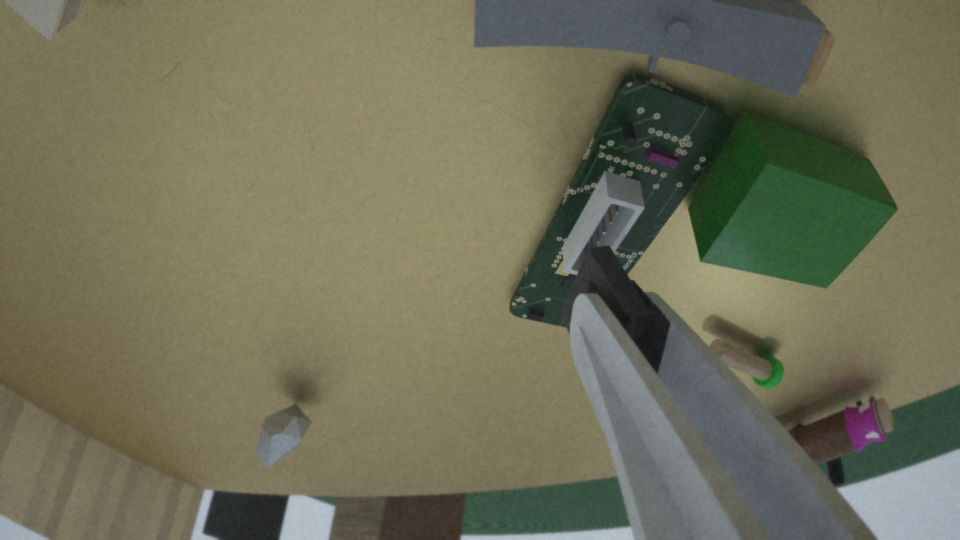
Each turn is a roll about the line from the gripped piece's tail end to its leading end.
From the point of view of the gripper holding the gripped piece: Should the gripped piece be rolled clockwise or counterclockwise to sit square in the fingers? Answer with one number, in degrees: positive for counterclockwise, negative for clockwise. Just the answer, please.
3
